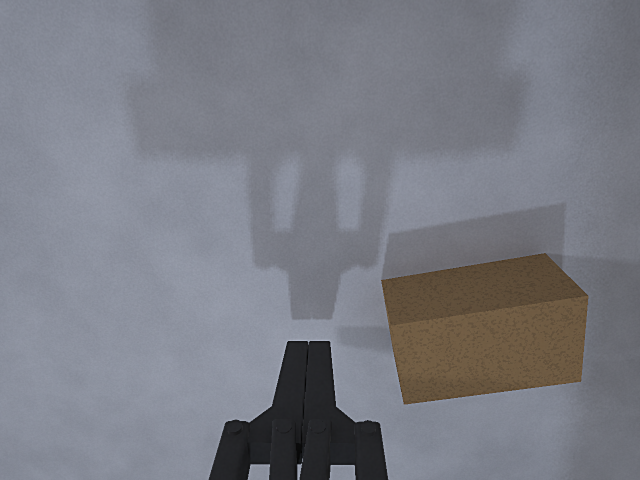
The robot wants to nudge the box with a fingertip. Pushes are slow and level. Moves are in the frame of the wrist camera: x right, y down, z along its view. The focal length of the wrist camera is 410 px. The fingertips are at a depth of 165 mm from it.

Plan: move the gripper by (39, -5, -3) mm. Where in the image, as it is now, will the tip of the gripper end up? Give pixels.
(406, 341)

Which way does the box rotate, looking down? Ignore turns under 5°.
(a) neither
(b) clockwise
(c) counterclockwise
a
